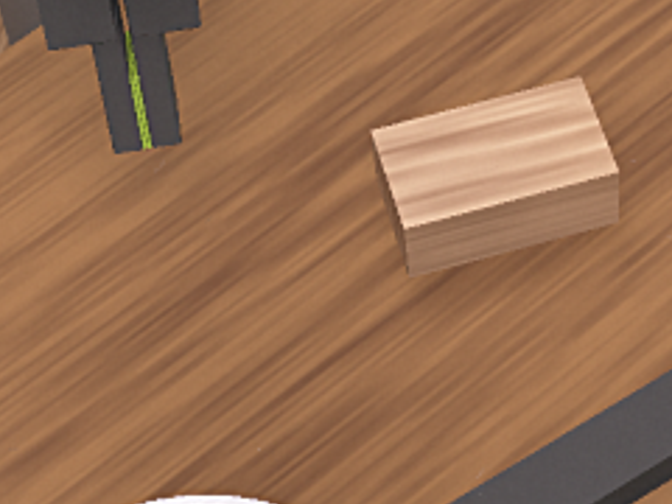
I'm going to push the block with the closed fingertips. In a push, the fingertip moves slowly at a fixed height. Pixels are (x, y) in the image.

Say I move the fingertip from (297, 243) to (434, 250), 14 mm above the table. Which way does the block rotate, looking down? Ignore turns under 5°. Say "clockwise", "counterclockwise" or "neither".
counterclockwise
